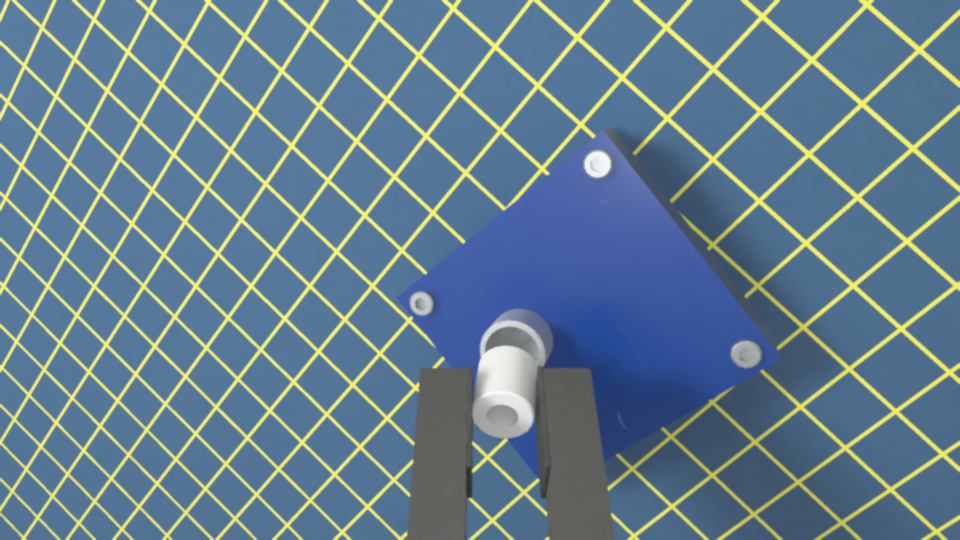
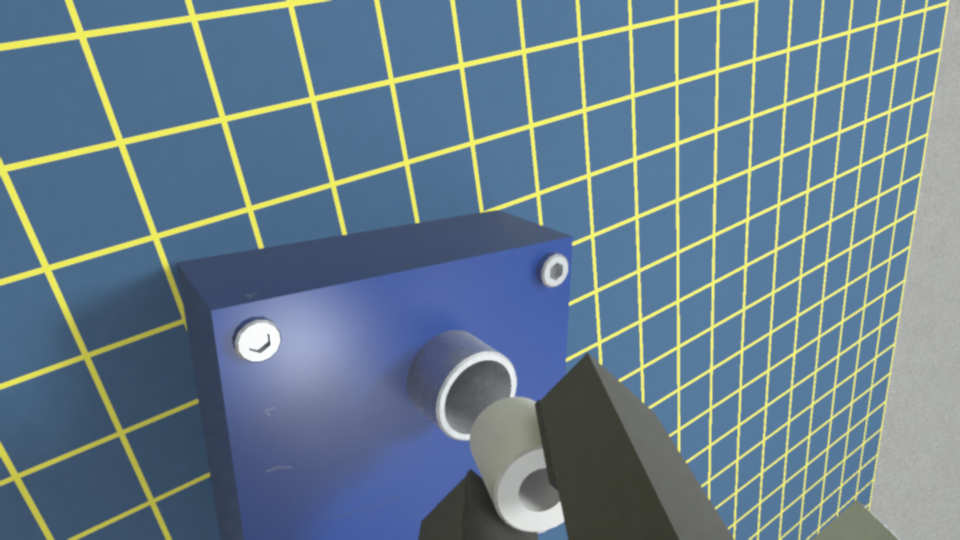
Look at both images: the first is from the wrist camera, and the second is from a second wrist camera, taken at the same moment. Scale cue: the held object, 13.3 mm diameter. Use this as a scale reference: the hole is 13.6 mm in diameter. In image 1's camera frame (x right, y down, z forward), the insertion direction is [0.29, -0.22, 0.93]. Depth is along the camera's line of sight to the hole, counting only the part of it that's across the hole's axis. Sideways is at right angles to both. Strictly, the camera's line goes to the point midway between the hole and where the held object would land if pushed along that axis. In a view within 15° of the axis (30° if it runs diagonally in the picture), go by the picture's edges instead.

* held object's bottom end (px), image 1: [508, 369]
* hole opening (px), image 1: [511, 353]
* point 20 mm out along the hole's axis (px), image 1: [489, 385]
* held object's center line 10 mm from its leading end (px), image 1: [504, 400]
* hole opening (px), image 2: [479, 397]
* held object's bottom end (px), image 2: [511, 436]
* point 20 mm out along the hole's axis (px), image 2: [556, 457]
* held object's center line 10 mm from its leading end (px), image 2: [531, 470]
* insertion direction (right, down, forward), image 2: [-0.56, -0.28, 0.78]
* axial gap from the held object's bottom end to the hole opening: 10 mm
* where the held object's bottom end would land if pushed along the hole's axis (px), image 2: [474, 406]
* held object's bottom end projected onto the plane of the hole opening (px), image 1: [518, 353]
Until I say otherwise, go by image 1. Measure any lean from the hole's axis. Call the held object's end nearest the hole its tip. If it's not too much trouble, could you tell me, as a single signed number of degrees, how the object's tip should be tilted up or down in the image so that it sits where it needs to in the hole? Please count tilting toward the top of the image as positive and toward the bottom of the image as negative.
-18°
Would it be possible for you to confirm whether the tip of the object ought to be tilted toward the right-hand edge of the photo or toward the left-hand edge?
It ought to be tilted toward the right-hand edge.
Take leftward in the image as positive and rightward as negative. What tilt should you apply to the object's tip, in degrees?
-9°
